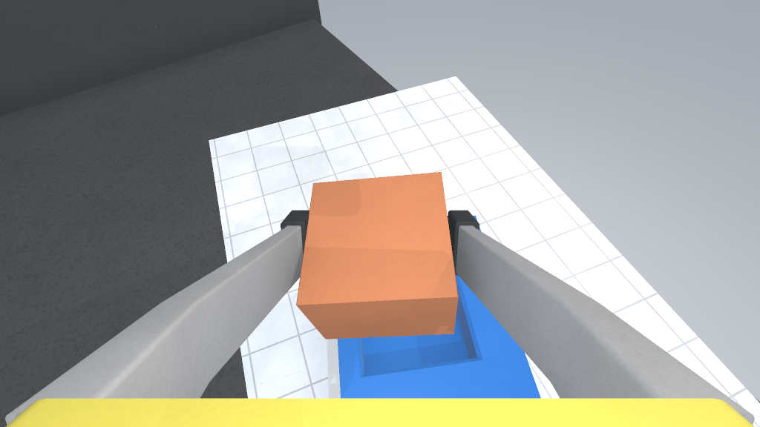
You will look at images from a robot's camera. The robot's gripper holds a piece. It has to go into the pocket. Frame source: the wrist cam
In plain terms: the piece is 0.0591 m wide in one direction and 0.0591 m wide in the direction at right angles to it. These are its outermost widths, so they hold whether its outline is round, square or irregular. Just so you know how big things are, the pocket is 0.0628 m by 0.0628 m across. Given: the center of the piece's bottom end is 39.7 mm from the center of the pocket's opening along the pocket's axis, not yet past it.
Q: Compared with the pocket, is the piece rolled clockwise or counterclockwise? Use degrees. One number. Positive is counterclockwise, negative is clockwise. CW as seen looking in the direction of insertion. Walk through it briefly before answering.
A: Across its leading end, its midline runs from [330, 281] to [446, 274]
Matched to the pocket, that would run from [330, 287] to [445, 267]
So it's rolled about 7° clockwise
Answer: -7

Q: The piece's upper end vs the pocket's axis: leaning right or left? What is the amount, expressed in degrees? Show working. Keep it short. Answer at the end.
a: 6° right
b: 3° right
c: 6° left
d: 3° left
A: Leading end at [387, 277]
30 mm back along its center line: [379, 248]
If it were straight, that would be at [386, 246]
The difference has a component of 6.9 px left
At about 2.28 px/mm, that's 6.9 / 2.28 = 3.0 mm
Its upper end leans asin(3.0 / 30) = 6° that way, so its leading end points right
Answer: c

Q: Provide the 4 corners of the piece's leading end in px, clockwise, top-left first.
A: [334, 232], [440, 224], [453, 334], [325, 339]

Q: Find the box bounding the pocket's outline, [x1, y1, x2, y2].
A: [353, 257, 478, 373]

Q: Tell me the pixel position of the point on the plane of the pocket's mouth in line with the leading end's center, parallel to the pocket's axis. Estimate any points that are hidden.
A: [388, 308]
